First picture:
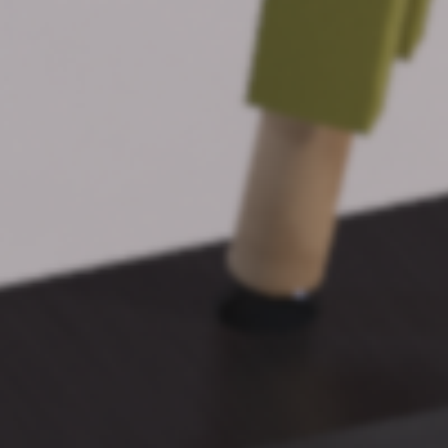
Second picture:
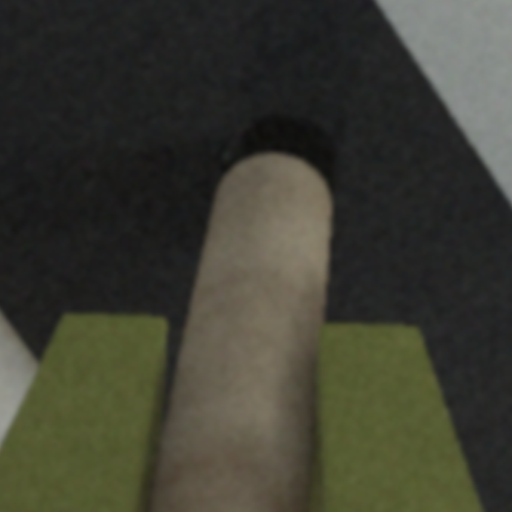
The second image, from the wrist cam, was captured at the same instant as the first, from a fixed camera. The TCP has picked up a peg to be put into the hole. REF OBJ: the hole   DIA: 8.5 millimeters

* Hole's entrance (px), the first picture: (266, 307)
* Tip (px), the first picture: (274, 266)
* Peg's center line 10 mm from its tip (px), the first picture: (296, 168)
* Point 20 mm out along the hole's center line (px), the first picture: (266, 95)
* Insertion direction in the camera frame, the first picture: [0.07, 0.83, 0.55]
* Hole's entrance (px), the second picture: (278, 179)
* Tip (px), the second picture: (273, 206)
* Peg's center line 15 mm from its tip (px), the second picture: (255, 328)
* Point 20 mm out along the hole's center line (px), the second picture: (278, 272)
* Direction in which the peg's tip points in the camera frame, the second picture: [-0.02, -0.33, 0.94]
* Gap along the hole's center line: 4.2 mm
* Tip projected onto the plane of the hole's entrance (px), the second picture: (273, 190)
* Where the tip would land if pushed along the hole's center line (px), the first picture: (274, 309)
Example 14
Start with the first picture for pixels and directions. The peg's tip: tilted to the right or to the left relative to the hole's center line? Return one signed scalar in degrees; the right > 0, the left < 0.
-11
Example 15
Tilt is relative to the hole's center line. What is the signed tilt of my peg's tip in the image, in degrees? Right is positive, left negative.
-11°
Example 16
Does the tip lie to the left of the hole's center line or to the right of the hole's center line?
Right
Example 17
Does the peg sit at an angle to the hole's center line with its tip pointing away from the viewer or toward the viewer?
Away
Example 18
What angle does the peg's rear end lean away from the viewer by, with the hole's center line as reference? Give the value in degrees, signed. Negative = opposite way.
-6
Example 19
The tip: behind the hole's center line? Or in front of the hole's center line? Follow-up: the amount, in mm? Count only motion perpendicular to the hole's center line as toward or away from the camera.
0.5 mm in front
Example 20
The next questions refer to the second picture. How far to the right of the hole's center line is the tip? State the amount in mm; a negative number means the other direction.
-0.3
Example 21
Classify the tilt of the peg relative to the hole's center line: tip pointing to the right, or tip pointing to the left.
Right
